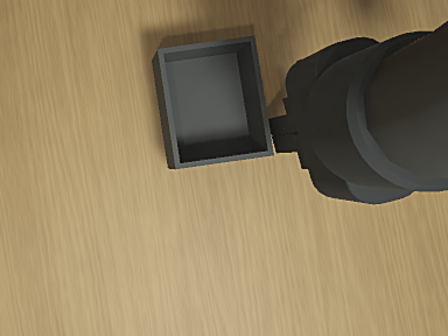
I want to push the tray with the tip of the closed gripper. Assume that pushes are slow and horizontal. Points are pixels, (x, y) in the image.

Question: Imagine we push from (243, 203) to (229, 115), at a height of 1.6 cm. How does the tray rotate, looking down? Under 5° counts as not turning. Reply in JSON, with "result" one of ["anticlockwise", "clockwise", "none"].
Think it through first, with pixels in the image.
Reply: In the image, it goes mostly up.
The center of mass is at (207, 105).
The push's line passes right of the center of mass.
Pushing up, right of the center of mass, turns it counterclockwise.
Answer: {"result": "anticlockwise"}
